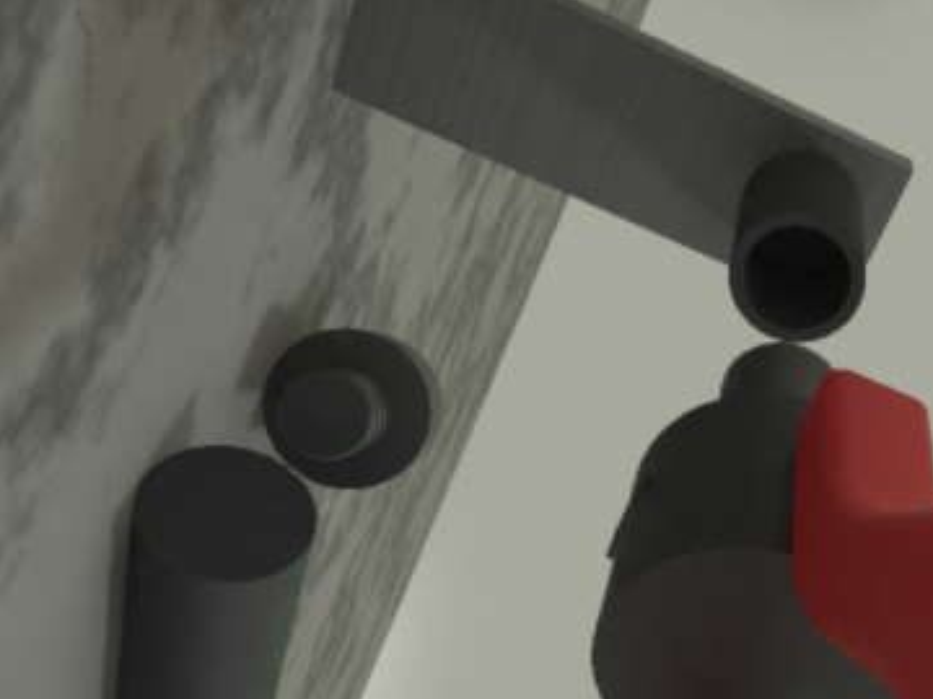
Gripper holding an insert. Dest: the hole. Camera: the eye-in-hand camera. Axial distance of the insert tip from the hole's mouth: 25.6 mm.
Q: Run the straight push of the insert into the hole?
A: Not yet. Swing the insert's rear end 6° closer to the camera, pivoting on its leading end. Shift the insert 1 mm right and 3 mm closer to the camera. Then slide it straight in.
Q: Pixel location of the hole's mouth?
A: (797, 278)
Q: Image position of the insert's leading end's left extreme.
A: (724, 388)
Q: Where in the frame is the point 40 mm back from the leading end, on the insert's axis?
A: (749, 654)
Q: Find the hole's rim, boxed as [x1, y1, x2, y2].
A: [742, 225, 851, 329]
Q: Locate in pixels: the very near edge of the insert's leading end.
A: (785, 342)
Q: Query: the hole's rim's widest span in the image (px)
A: 109 px
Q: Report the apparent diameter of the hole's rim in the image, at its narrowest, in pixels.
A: 103 px
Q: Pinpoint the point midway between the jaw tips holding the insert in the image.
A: (780, 565)
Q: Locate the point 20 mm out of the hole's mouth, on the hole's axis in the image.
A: (792, 347)
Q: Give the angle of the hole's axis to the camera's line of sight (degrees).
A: 21°
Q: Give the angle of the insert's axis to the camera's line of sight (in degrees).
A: 31°
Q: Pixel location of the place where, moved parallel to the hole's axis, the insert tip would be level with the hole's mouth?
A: (788, 299)
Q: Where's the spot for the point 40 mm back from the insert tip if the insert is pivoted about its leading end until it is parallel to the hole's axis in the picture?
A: (765, 615)
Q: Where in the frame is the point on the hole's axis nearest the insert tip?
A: (791, 370)
